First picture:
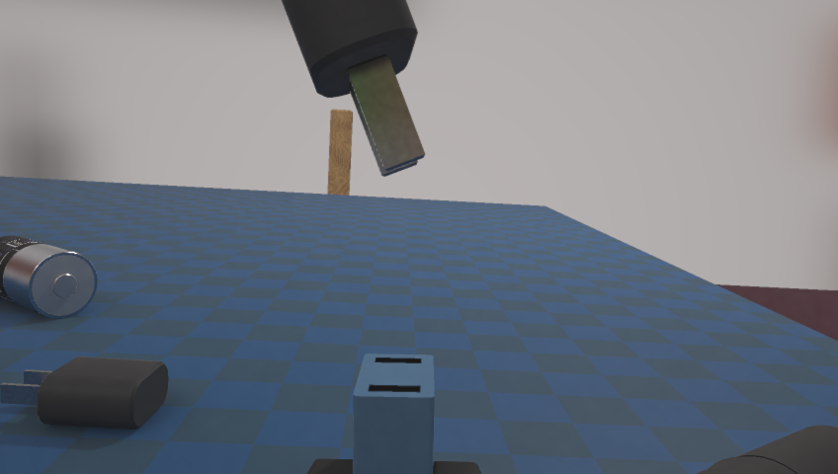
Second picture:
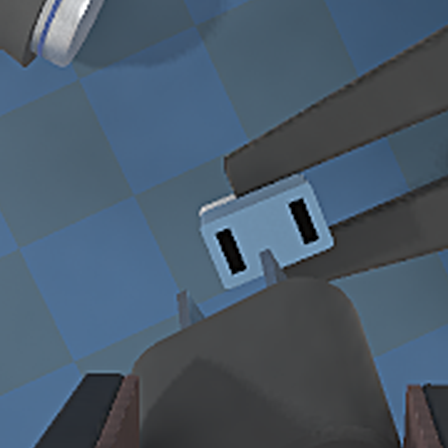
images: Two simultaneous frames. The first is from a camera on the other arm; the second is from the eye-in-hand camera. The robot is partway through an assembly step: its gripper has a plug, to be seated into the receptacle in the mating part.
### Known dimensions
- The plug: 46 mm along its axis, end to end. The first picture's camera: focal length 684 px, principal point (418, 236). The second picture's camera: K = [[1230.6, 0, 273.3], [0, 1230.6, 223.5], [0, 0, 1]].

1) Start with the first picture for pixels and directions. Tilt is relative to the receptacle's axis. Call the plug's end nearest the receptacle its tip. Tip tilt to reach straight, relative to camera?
5° away from the camera.
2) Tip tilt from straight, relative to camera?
5° toward the camera.
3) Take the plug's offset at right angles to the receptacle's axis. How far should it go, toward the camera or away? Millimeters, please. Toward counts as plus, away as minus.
+6.7 mm
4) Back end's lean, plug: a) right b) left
b
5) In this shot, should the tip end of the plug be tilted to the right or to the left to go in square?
It should be tilted to the left.
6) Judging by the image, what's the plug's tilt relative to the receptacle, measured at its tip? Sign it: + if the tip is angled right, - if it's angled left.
22°
